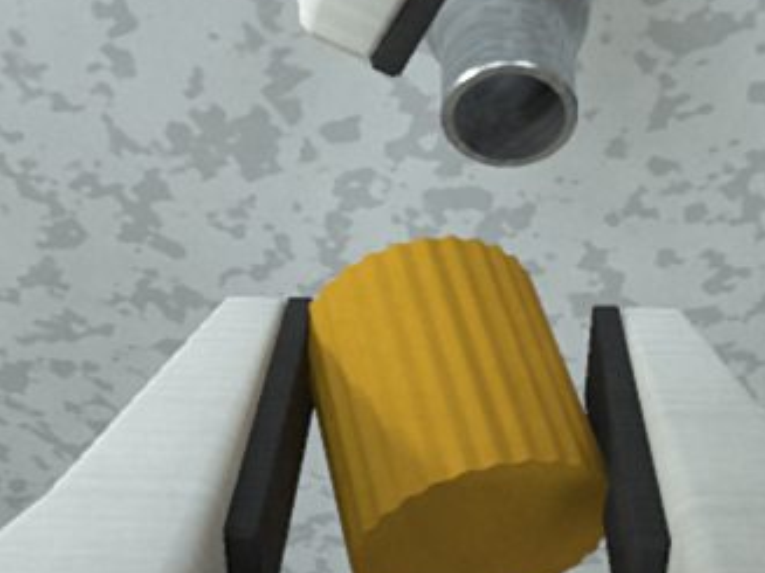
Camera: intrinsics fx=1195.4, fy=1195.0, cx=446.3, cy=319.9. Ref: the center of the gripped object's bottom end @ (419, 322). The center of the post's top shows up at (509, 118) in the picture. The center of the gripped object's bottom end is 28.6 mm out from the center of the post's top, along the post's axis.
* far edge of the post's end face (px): (507, 169)
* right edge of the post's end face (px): (578, 117)
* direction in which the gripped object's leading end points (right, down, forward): [-0.24, -0.74, 0.63]
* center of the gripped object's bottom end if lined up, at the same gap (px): (518, 331)
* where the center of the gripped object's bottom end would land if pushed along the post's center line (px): (425, 109)
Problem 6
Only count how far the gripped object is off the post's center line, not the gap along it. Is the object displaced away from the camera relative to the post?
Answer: No
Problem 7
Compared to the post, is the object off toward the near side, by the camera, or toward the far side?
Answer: Toward the near side, 1.4 mm.
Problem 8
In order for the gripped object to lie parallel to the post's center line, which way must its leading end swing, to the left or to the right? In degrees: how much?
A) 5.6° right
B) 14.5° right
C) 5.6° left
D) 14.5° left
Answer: B
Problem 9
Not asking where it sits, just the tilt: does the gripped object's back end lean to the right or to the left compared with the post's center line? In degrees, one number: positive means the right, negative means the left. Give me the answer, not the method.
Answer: 14.5
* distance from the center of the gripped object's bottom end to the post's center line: 8.8 mm
